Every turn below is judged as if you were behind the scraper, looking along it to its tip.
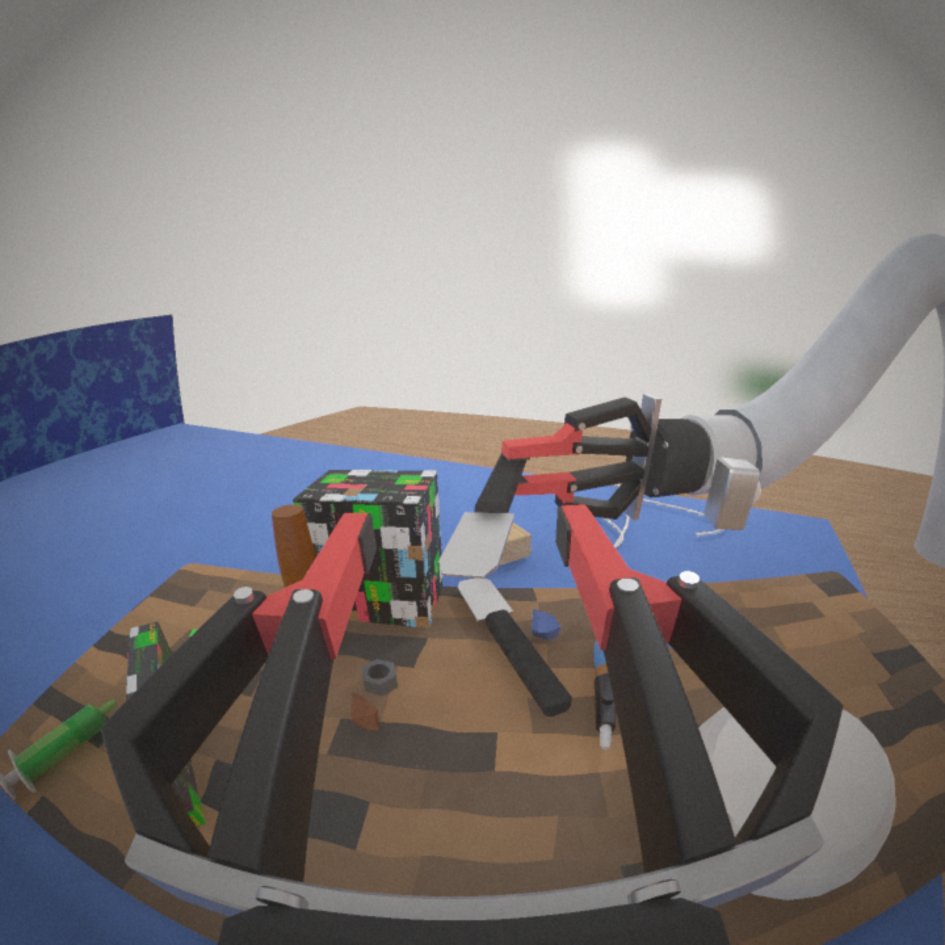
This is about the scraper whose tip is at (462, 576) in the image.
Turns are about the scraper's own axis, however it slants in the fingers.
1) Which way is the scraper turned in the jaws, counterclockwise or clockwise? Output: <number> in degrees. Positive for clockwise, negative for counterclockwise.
8
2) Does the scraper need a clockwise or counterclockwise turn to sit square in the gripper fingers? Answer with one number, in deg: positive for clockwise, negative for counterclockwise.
-8
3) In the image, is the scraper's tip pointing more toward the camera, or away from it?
toward
